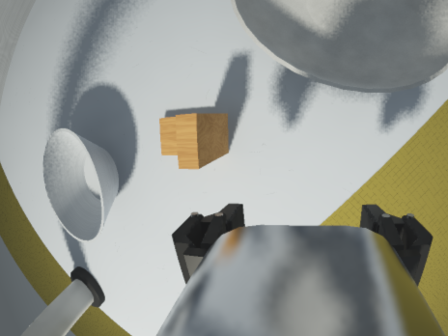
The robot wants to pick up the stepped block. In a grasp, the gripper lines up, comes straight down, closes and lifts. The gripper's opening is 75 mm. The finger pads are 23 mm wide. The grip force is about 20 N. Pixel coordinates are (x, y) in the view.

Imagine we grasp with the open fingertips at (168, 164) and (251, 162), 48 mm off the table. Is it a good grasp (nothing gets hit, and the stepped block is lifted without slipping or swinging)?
Yes
